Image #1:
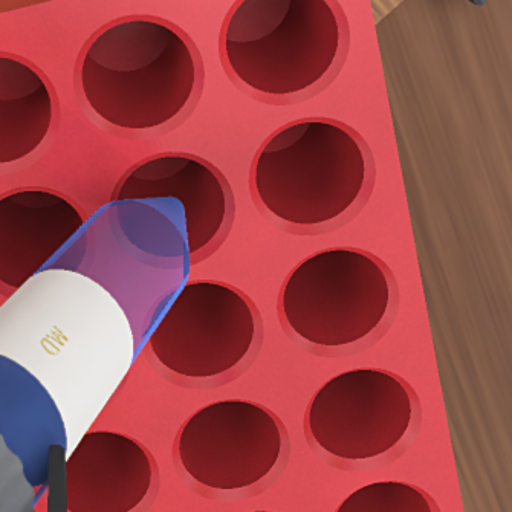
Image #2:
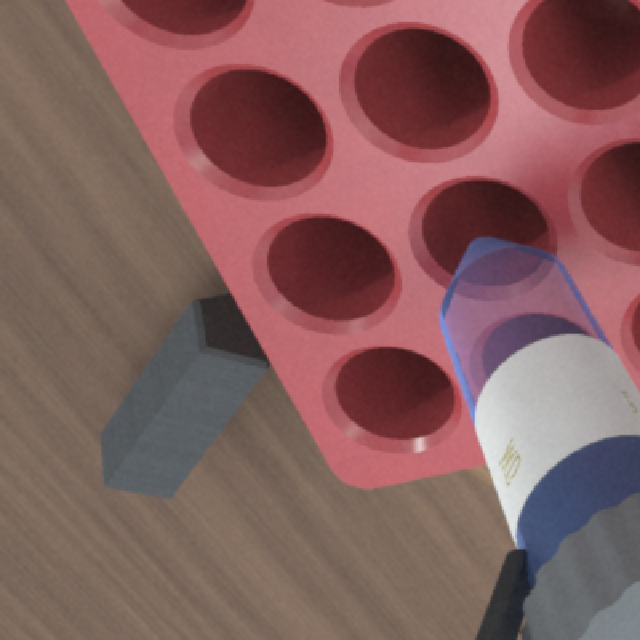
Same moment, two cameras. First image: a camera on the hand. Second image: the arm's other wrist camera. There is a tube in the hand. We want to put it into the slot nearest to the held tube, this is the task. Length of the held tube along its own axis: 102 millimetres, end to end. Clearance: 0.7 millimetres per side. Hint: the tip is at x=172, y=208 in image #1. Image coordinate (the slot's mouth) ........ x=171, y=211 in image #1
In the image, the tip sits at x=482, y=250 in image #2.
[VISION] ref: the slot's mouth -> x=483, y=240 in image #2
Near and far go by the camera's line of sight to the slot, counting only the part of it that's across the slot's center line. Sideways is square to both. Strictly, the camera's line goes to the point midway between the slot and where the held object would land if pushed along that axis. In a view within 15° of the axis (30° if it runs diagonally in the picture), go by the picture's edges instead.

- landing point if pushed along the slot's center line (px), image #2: x=484, y=245
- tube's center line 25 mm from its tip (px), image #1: x=128, y=261

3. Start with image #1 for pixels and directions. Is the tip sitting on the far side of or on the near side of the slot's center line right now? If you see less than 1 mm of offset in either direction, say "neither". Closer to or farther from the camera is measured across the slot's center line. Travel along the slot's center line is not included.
near side

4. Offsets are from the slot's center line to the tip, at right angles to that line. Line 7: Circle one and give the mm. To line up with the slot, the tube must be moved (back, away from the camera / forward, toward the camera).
Back, away from the camera, 1.3 mm
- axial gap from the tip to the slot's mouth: 1.5 mm
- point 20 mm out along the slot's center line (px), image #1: x=183, y=254

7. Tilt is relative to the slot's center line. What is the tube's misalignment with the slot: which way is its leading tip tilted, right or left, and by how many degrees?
Right, 27 degrees

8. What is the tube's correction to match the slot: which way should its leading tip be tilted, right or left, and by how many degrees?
Left, 27 degrees
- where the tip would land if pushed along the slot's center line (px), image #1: x=171, y=205
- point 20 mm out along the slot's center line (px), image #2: x=453, y=302
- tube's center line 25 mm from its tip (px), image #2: x=513, y=316
